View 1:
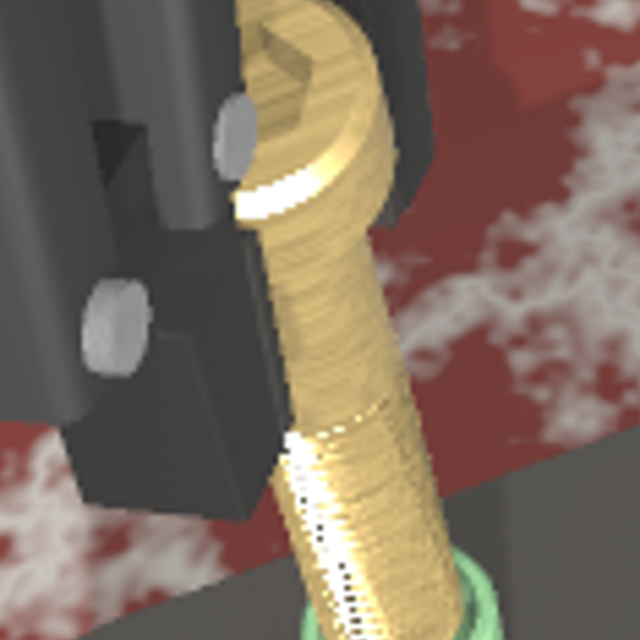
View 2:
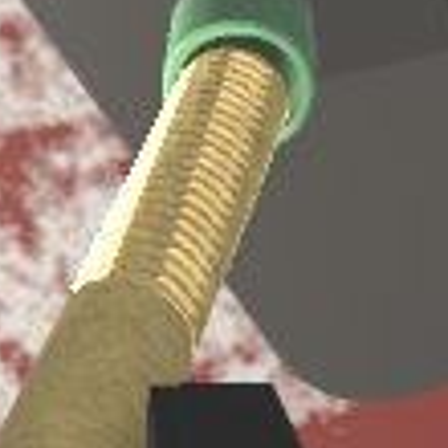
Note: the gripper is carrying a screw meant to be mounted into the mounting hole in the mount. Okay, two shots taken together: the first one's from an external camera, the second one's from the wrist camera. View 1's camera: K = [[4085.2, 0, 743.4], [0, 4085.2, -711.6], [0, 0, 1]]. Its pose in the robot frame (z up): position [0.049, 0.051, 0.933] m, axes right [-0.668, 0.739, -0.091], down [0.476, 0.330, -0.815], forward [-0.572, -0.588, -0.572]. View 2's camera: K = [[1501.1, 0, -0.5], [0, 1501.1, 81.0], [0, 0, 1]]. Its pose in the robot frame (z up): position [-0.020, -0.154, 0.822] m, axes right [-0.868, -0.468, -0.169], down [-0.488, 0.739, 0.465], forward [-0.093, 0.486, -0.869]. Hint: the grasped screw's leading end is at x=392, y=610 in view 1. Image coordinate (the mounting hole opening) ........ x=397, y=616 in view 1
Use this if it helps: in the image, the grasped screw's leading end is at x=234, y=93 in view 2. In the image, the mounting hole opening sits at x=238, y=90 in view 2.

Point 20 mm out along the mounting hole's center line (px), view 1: x=354, y=422
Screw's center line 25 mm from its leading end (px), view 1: x=339, y=430
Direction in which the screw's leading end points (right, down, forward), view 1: [0.07, 0.69, 0.72]
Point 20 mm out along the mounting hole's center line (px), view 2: x=230, y=213
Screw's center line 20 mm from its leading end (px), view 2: x=175, y=225
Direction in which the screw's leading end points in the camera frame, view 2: [0.35, -0.50, 0.79]
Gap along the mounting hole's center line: 1 mm
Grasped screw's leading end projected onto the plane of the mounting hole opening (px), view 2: x=235, y=88
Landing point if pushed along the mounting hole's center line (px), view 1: x=394, y=619
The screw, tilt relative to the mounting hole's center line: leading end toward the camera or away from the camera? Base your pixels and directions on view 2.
Toward
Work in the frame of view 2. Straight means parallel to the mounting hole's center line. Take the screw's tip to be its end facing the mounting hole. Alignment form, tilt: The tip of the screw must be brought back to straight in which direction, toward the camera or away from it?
The tip must be brought back 4° away from the camera.
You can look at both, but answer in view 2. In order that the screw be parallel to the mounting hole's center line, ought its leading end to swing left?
Yes
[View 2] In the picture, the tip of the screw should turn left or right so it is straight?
left
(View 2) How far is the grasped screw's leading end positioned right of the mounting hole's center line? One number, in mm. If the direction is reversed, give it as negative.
0
